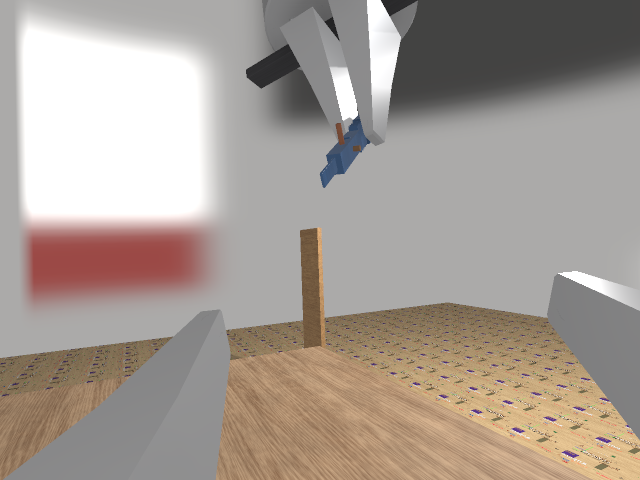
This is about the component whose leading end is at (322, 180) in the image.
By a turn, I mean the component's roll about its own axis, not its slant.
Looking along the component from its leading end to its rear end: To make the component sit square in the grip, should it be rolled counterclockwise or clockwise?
counterclockwise
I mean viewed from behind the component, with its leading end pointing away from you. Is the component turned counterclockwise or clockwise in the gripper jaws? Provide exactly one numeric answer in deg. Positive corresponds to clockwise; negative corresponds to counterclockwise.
-14
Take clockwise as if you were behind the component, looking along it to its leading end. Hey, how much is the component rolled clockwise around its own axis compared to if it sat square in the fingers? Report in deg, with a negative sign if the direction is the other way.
-14
